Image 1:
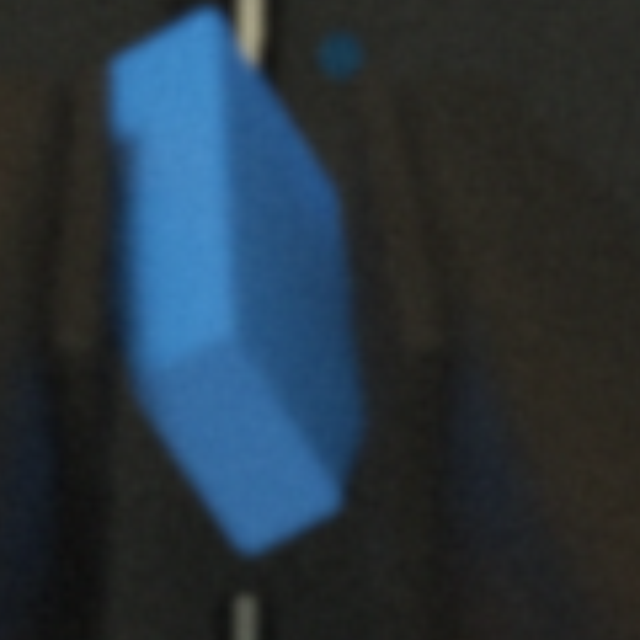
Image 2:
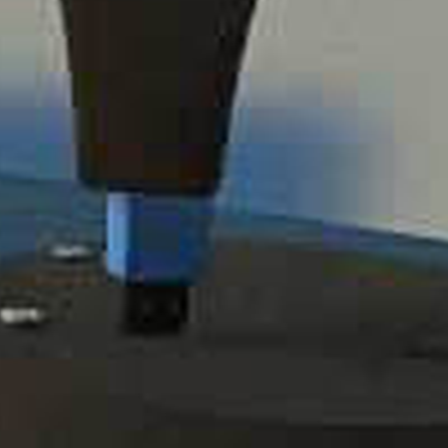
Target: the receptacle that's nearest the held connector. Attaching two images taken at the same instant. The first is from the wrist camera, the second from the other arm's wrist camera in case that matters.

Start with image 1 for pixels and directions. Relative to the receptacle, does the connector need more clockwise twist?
Yes.

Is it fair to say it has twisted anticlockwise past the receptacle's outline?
Yes

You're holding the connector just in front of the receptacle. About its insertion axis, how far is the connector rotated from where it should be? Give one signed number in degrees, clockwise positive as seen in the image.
-31°

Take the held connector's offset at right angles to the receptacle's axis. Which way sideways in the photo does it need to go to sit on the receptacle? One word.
right

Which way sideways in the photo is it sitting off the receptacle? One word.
left

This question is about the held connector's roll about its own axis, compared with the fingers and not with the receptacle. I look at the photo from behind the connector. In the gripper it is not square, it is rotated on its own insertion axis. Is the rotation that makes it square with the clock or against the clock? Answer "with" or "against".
with

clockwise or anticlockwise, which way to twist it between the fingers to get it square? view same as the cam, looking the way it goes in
clockwise

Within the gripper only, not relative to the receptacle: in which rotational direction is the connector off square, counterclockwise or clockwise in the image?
Counterclockwise
